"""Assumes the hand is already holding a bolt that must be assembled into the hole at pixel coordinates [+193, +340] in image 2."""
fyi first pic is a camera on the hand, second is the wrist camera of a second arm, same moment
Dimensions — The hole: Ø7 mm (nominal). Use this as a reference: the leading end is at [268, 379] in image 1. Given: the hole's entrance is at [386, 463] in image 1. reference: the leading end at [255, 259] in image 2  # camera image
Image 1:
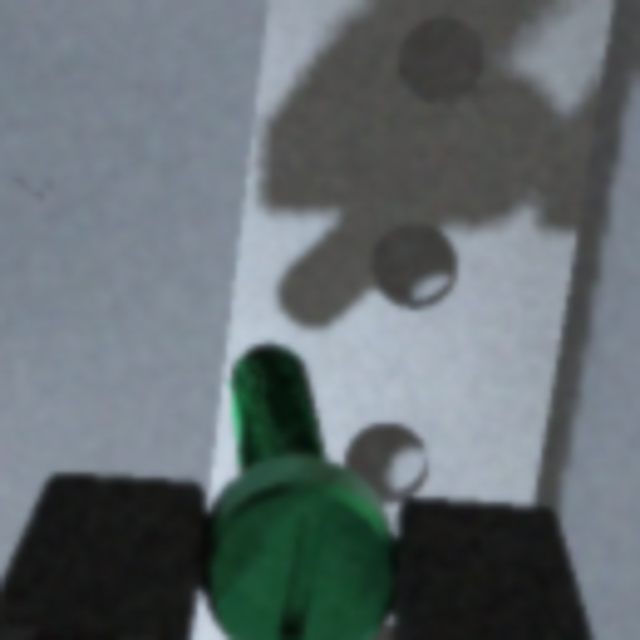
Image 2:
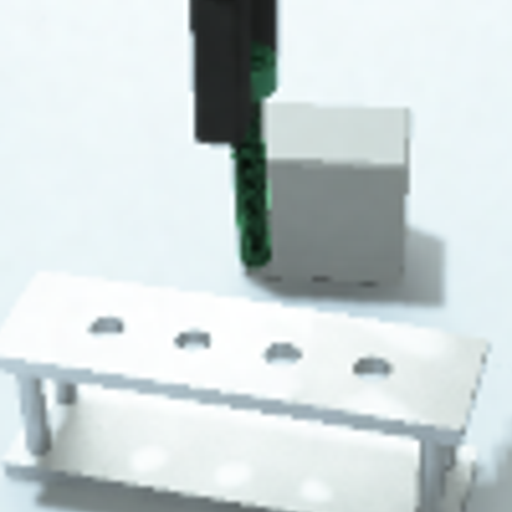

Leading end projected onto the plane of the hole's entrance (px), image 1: [274, 341]
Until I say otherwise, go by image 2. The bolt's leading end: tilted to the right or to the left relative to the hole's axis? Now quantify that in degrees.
Right, 2.0°
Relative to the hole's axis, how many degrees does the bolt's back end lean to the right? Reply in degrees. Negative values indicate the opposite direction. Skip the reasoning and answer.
-2.0
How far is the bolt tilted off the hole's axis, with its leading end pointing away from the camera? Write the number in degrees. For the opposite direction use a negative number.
4.2
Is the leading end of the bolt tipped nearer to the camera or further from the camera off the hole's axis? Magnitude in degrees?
Further, 4.2°
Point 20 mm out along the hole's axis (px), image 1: [390, 540]
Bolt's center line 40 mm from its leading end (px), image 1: [298, 561]
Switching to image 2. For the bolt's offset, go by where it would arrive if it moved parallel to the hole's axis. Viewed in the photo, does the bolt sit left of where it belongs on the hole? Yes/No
No
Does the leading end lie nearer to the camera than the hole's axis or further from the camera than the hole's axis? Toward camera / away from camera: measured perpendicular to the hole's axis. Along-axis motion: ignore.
Further
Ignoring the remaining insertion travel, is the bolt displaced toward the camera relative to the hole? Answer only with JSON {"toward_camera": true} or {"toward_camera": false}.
{"toward_camera": false}
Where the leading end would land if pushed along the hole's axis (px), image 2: [256, 314]
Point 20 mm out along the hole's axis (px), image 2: [188, 249]
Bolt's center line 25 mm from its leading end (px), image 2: [248, 146]
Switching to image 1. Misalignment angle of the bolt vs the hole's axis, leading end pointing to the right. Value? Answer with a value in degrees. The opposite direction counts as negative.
-4.5
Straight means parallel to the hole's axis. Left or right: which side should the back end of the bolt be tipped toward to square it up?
Left
